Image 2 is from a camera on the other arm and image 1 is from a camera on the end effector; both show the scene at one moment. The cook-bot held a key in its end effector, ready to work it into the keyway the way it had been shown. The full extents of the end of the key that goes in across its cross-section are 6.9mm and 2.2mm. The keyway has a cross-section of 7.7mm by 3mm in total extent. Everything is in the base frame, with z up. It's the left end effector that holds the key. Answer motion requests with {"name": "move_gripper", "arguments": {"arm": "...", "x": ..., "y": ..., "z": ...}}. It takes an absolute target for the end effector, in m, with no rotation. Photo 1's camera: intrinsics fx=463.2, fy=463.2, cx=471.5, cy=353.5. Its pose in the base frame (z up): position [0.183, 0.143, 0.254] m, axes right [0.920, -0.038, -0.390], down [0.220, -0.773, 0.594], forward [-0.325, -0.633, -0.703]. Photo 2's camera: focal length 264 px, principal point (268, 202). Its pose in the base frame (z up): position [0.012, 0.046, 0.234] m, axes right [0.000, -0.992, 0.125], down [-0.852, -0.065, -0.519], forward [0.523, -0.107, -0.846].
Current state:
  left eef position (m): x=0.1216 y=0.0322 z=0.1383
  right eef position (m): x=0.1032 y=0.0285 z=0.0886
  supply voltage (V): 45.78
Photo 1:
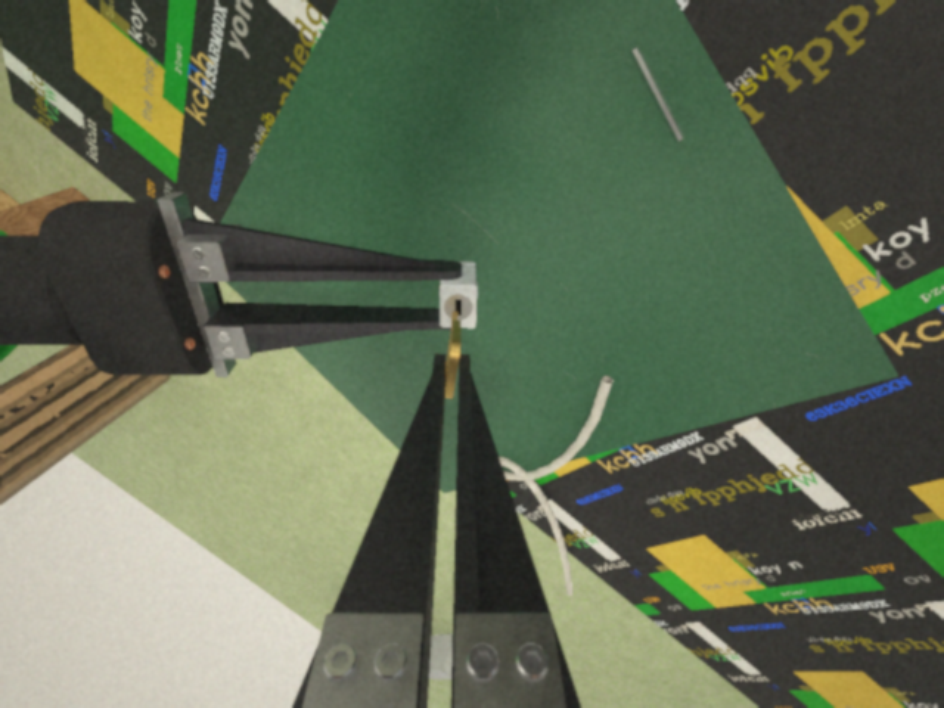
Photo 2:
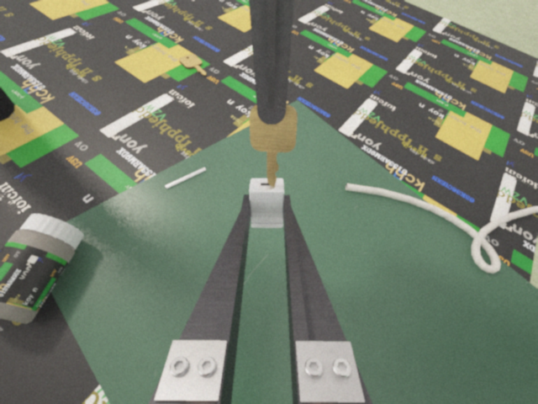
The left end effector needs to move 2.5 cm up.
{"name": "move_gripper", "arguments": {"arm": "left", "x": 0.1216, "y": 0.0322, "z": 0.1633}}
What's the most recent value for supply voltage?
45.78 V
